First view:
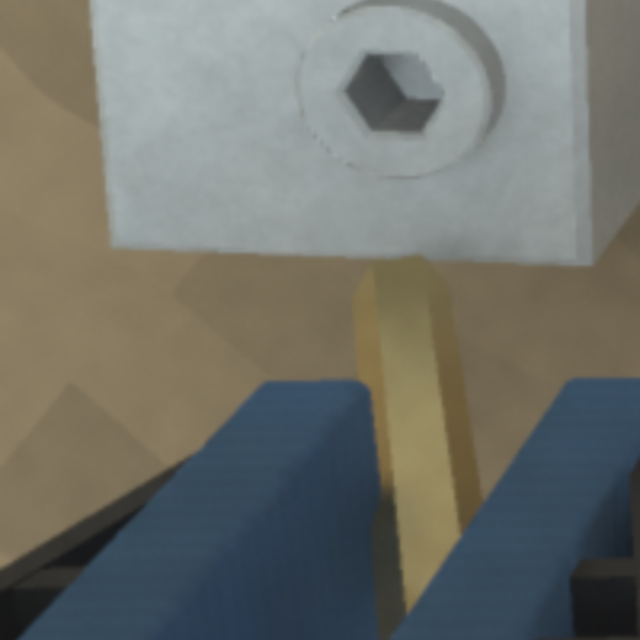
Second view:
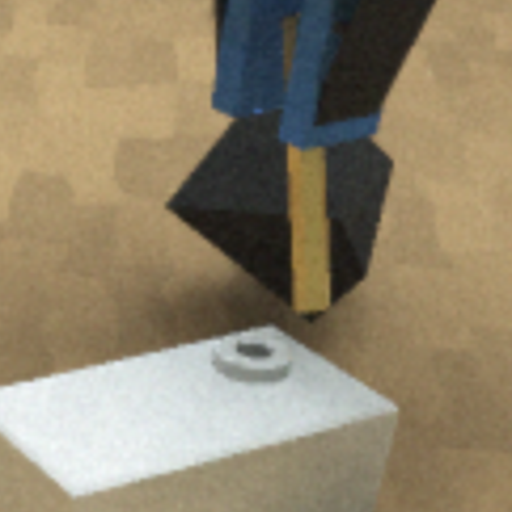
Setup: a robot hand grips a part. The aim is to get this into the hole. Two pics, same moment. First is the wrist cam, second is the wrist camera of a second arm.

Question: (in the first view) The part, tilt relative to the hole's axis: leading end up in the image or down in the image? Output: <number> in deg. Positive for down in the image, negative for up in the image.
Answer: -3.6
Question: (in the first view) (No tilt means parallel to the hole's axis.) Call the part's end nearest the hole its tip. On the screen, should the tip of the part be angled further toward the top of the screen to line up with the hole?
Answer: No
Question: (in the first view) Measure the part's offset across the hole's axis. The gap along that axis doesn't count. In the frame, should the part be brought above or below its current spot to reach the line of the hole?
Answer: Above
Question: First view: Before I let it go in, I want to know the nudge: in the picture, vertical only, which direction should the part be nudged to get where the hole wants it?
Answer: Up
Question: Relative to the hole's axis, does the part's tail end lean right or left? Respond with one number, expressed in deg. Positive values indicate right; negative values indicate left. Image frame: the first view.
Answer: 21.6
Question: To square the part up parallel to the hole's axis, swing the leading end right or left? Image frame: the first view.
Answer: right
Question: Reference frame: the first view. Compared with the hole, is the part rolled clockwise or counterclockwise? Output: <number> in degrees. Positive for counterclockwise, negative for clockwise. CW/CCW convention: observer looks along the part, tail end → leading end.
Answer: 2.7
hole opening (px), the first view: [392, 95]
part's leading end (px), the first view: [400, 289]
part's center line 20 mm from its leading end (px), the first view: [415, 417]
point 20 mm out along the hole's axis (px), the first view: [276, 199]
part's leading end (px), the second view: [312, 310]
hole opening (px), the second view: [254, 349]
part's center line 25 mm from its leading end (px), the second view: [306, 167]
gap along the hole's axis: 4.3 mm
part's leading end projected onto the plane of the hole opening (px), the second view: [307, 331]
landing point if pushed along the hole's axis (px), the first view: [421, 265]
